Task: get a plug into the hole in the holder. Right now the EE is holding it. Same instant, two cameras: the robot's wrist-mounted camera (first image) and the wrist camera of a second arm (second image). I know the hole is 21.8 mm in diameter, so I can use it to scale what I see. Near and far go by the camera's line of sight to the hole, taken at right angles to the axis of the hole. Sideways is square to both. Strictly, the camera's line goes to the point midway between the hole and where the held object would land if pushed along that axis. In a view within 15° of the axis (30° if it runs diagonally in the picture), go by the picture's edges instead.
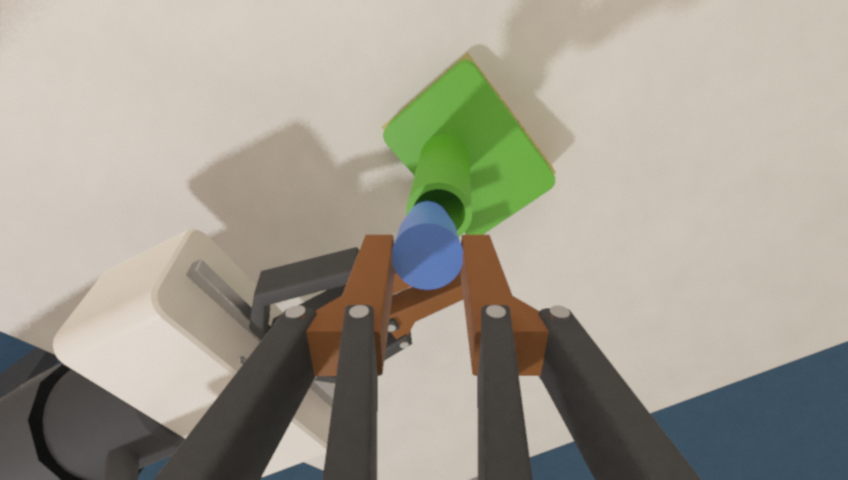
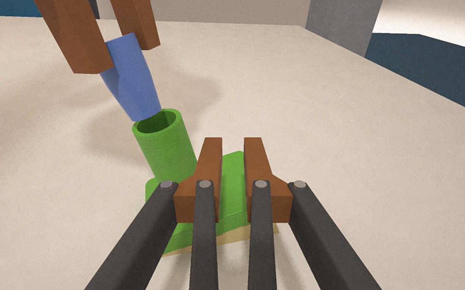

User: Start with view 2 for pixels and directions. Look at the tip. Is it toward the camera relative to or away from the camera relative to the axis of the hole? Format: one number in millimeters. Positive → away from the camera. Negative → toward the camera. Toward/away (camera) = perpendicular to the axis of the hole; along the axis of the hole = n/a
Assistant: -3

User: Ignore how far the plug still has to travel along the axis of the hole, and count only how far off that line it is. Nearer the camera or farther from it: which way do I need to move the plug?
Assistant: Farther from it.

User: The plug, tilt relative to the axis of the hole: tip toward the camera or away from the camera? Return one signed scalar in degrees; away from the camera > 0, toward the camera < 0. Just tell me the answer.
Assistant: -9

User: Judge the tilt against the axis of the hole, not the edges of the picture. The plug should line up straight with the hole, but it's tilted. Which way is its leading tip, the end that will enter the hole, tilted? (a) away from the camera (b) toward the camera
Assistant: b

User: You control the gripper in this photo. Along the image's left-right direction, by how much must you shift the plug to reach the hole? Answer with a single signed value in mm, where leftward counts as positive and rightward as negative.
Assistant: -3 mm

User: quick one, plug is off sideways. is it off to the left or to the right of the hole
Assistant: to the left

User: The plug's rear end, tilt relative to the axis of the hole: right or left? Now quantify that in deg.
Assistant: Left, 3°
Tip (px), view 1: (427, 221)
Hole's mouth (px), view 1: (438, 213)
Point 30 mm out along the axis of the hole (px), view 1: (435, 250)
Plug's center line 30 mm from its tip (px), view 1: (427, 249)
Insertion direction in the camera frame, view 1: [0.07, -0.49, 0.87]
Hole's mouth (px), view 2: (156, 121)
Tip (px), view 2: (146, 113)
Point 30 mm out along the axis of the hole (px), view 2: (134, 69)
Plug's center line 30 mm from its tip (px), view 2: (117, 56)
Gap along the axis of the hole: 8 mm
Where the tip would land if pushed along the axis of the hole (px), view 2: (151, 125)
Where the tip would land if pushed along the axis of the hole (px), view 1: (428, 213)
